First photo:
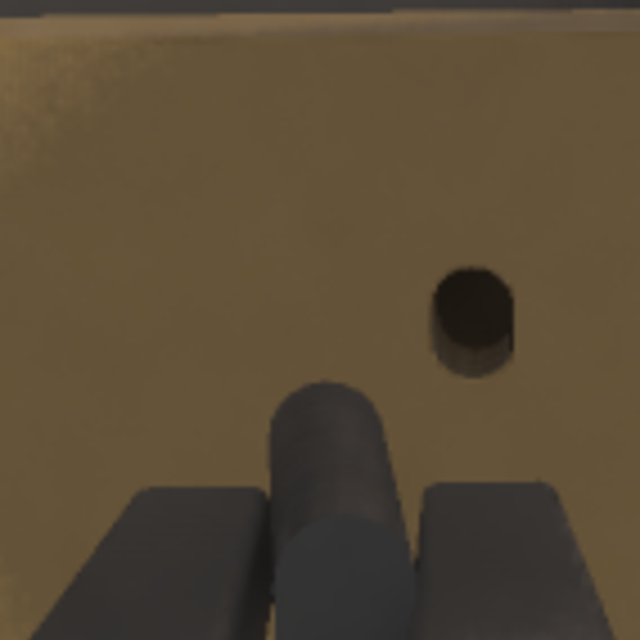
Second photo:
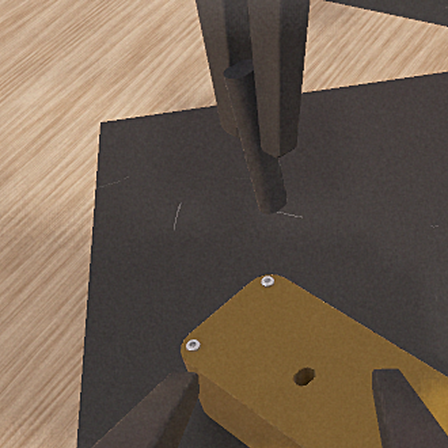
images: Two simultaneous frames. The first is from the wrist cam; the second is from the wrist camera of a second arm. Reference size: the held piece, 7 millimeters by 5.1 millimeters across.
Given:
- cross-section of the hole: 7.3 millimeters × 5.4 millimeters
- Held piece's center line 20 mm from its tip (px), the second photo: [253, 124]
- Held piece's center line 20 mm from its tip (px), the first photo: [338, 547]
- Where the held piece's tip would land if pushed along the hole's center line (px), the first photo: [391, 268]
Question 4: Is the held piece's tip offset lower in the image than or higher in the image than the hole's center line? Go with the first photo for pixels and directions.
Higher
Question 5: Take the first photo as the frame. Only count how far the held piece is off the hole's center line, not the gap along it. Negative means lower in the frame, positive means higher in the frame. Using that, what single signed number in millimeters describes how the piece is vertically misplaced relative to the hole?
+3.6 mm
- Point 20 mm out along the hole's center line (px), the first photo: [467, 367]
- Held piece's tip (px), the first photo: [327, 459]
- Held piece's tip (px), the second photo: [273, 204]
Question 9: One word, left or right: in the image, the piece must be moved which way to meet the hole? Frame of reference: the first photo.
right
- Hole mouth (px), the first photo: [472, 323]
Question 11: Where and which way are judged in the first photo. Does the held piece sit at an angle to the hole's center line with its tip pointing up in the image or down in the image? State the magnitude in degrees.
0°
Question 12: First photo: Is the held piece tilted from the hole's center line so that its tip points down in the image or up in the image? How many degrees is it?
0°
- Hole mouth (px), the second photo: [304, 376]
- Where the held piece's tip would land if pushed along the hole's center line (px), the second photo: [309, 392]
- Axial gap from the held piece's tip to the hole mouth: 7.40 cm
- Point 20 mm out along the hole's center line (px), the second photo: [296, 335]
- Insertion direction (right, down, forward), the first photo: [-0.04, -0.16, 0.99]
